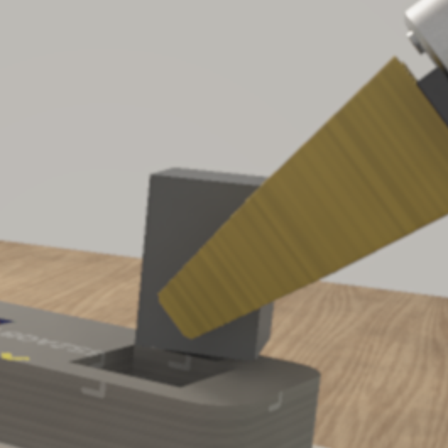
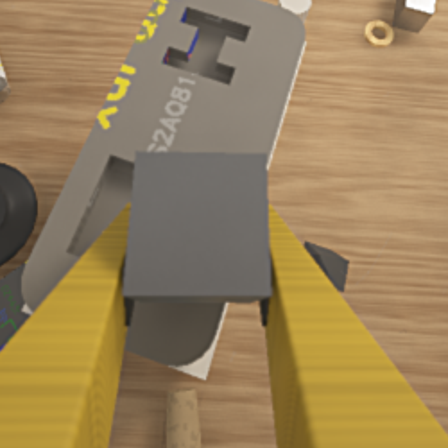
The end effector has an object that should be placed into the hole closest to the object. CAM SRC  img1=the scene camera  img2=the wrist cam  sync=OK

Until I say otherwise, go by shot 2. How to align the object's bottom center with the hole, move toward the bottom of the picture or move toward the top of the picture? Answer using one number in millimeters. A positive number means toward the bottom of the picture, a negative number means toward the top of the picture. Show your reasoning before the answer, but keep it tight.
Bottom at [198, 246], hole at [136, 217]
Gap along the axis ≈ 3.4 mm
Pushed straight in, it lands at [198, 247]
Its miss has a component of 29.3 px toward the bottom of the picture
Scale that way ≈ 3.26 px/mm
Offset = 29.3 / 3.26 = 9.0 mm
=> -9.0

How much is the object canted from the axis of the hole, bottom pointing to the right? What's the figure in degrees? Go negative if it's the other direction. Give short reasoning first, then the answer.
Bottom at [198, 246]
30 mm back along its center line: [199, 230]
If it were straight, that would be at [199, 230]
The difference has a component of 0.0 px to the left
At about 3.91 px/mm, that's 0.0 / 3.91 = 0.0 mm
Its top leans asin(0.0 / 30) = 0° that way
=> 0

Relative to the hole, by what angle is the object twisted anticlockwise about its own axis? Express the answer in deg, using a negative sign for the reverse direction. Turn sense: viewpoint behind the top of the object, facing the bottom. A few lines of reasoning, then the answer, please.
Across its bottom, its midline runs from [146, 245] to [250, 246]
Matched to the hole, that would run from [150, 229] to [248, 263]
So it's rolled about 18° anticlockwise
=> 18
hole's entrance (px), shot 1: [155, 364]
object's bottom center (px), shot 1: [204, 341]
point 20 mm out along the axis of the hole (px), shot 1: [162, 288]
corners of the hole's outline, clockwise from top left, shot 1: [67, 361], [134, 344], [241, 367], [180, 388]
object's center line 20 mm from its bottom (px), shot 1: [211, 269]
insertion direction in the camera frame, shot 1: [-0.08, 0.98, 0.19]
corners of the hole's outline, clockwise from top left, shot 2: [110, 154], [202, 186], [166, 288], [65, 252]
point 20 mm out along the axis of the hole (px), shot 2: [129, 204]
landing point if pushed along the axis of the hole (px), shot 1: [203, 354]
